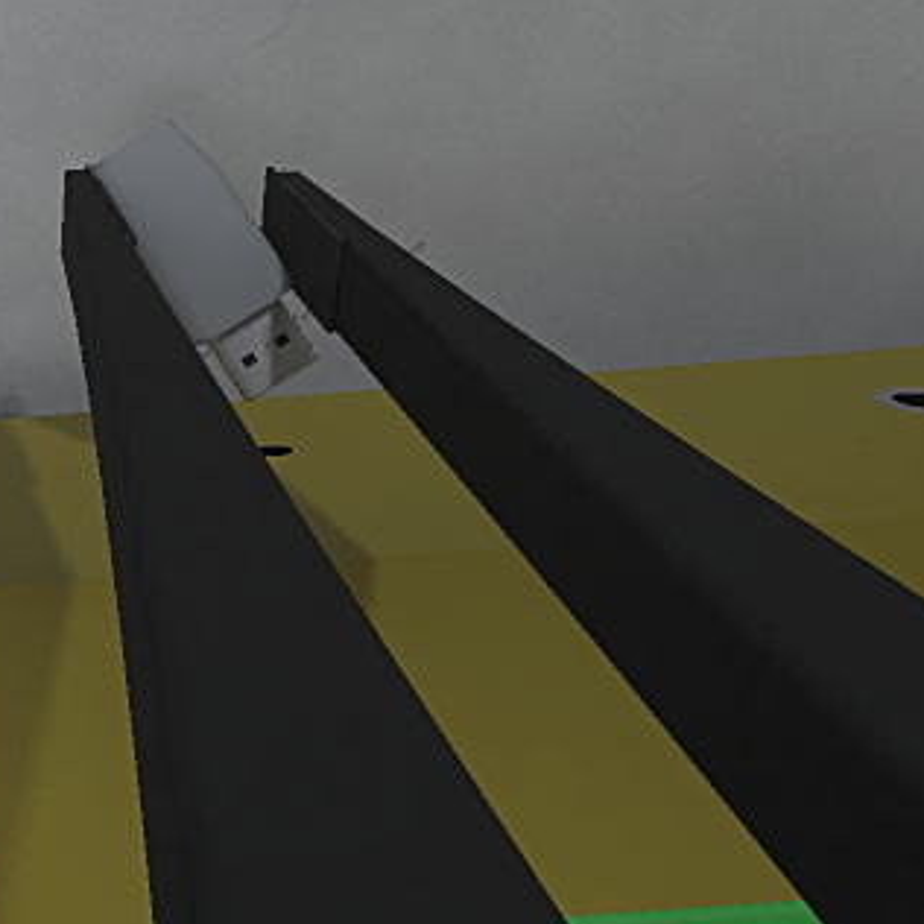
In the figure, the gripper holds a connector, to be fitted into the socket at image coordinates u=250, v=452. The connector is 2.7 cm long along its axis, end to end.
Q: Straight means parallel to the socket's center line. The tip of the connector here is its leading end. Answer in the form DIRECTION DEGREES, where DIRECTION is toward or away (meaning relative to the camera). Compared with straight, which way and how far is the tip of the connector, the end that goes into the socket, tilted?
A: toward 11
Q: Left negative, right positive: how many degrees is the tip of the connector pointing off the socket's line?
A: 30°
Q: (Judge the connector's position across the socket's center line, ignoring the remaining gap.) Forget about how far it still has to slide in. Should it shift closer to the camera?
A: No
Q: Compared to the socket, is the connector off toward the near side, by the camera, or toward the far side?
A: Toward the near side, 13 mm.
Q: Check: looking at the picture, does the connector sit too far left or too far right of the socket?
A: Too far right
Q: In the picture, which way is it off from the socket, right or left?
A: right
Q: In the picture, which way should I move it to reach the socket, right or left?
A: left
